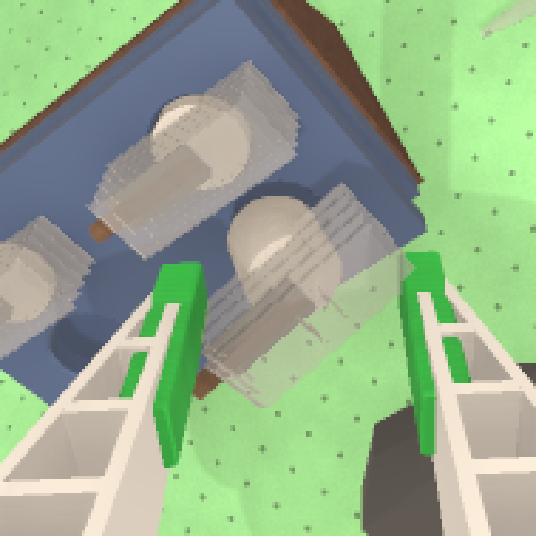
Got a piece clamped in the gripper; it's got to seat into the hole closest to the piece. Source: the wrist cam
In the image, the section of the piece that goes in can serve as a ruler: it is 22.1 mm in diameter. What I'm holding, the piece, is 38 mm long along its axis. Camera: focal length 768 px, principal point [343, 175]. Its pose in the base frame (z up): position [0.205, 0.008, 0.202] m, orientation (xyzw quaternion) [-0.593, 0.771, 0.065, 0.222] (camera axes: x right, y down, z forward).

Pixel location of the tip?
[271, 233]

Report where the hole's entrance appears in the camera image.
[280, 223]

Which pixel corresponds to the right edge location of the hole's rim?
[326, 227]

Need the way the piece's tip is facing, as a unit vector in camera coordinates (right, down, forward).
[-0.32, -0.41, 0.85]

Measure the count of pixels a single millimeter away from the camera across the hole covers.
3.4

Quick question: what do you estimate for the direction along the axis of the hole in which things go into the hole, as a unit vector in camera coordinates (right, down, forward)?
[-0.03, -0.50, 0.87]

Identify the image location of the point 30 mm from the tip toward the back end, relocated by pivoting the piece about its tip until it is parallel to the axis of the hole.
[263, 314]

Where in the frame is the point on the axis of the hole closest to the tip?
[279, 234]

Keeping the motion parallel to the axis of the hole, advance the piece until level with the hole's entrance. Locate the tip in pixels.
[272, 223]

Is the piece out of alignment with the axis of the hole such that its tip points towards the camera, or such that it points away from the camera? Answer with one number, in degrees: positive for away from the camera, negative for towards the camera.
6

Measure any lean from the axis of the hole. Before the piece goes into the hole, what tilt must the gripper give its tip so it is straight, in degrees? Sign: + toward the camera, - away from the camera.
+6°

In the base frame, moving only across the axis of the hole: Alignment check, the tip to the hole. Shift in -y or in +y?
-y

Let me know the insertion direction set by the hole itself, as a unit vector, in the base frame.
[0.71, 0.20, -0.68]

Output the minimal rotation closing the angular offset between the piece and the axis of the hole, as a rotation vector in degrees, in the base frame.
[-13, 4, -12]

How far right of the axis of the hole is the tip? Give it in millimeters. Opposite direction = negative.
-2.0

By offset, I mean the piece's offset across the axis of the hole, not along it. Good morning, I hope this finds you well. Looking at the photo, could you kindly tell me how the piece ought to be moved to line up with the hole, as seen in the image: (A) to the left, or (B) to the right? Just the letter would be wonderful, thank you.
B

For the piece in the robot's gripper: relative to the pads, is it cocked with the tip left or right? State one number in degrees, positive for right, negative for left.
-17

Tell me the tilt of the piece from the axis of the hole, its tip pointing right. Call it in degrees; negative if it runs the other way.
-17

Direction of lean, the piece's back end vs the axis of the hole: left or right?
right
